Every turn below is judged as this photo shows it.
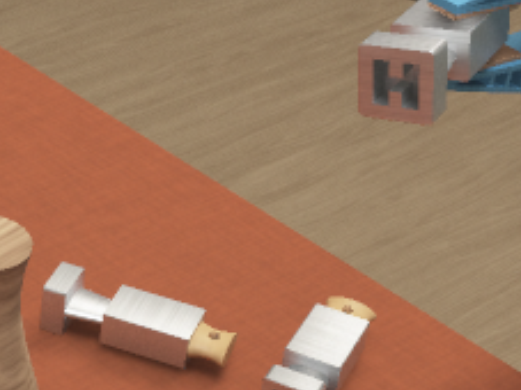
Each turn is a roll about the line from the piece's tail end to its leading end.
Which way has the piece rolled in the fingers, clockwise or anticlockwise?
anticlockwise

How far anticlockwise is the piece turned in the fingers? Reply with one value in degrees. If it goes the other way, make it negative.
11
